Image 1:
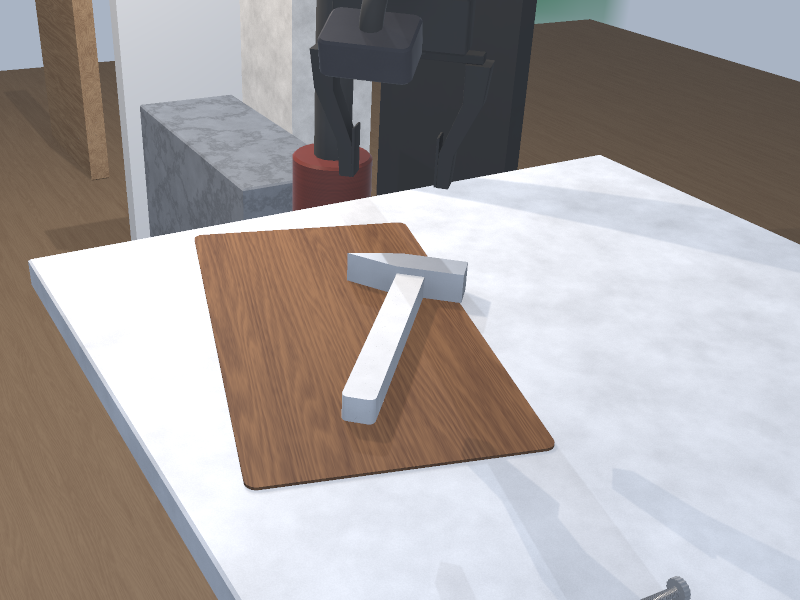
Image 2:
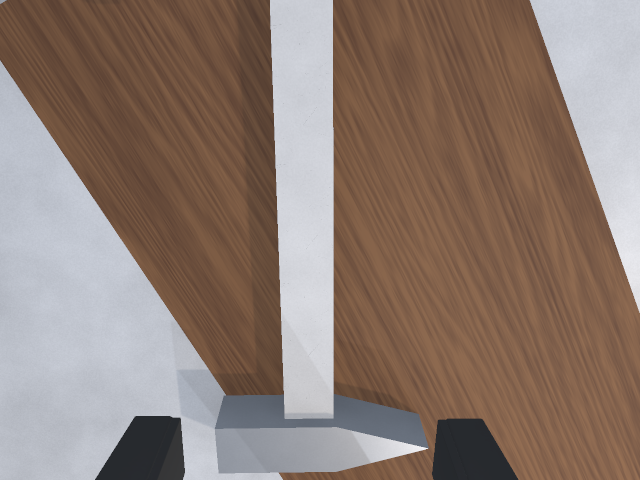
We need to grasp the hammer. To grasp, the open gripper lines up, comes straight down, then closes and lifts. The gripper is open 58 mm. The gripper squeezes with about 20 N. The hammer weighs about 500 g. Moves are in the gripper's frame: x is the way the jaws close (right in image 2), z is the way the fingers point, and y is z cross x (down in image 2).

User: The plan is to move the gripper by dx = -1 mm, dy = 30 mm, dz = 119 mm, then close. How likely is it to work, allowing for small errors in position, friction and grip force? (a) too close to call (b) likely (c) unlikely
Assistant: a

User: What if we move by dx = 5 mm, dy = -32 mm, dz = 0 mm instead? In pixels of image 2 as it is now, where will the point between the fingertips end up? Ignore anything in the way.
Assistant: (335, 322)

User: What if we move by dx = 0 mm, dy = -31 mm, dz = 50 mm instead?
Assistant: (311, 246)

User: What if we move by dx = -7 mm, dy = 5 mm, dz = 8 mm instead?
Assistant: (280, 441)

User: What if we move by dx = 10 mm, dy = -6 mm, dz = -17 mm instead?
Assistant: (361, 478)

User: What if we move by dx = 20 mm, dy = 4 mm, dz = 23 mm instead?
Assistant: (382, 399)

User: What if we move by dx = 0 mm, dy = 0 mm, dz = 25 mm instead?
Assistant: (310, 383)

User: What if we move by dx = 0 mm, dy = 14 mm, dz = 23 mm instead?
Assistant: (309, 428)
